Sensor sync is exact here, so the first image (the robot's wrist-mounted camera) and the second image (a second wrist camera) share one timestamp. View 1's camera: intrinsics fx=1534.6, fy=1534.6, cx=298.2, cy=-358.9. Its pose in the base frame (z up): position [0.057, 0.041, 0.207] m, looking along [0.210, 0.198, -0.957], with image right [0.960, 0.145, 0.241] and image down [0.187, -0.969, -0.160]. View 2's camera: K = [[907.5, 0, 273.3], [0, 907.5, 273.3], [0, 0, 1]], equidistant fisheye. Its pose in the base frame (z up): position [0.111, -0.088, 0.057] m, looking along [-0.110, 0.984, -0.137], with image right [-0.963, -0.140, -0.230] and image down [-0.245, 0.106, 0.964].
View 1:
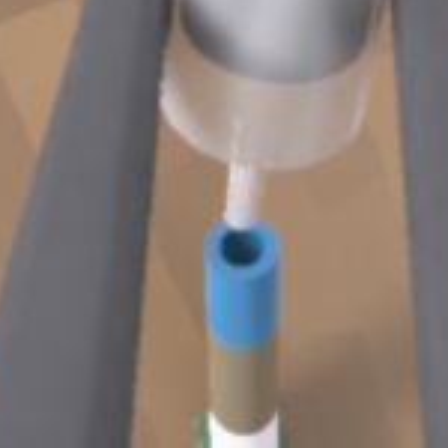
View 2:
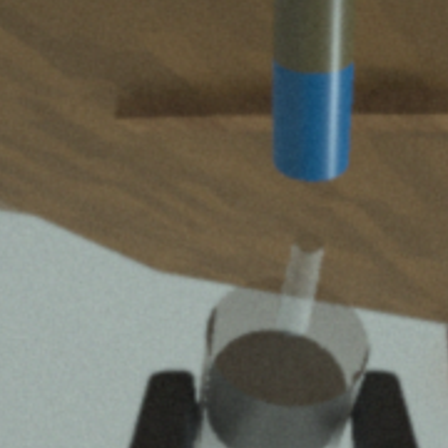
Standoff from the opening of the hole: 9.1 mm
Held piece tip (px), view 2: x=309, y=242
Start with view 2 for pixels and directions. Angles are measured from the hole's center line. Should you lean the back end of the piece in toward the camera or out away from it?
toward
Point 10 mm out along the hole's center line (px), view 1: x=241, y=189
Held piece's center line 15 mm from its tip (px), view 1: x=258, y=110
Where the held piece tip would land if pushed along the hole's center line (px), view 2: x=311, y=175
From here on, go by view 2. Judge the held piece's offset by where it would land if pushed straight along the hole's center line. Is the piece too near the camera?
Yes
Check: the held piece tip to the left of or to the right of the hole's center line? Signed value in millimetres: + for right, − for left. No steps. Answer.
0.1
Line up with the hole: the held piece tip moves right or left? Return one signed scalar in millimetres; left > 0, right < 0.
0.1
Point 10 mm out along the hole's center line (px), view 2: x=308, y=233
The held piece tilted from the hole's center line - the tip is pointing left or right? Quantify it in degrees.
8° right
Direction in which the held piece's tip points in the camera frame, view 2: [0.12, -0.68, -0.73]
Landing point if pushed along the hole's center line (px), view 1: x=241, y=270
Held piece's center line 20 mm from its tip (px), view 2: x=285, y=351
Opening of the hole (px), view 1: x=241, y=246
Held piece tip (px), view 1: x=241, y=218
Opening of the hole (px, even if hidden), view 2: x=310, y=160
